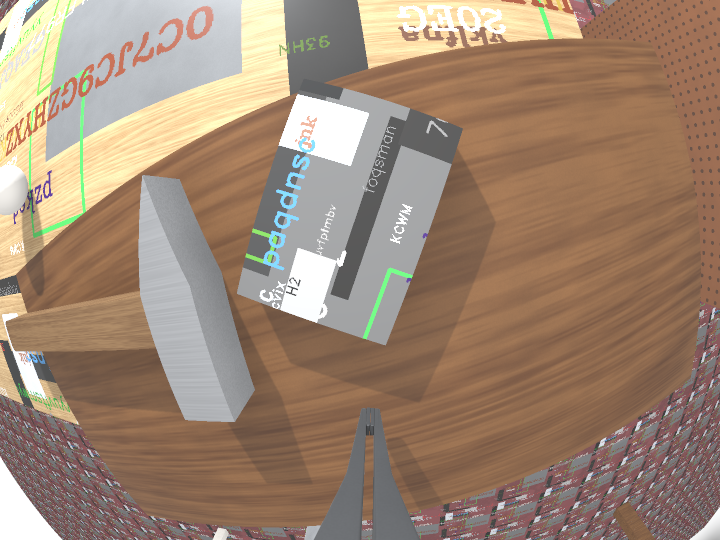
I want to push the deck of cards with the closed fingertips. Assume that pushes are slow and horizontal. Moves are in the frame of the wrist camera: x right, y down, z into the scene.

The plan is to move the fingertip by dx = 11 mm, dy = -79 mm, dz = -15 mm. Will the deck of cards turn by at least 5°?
Yes.

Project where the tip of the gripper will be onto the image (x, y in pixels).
[398, 253]

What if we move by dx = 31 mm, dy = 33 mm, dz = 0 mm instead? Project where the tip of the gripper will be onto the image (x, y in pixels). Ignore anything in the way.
[426, 461]

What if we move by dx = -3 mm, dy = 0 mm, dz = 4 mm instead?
[364, 409]
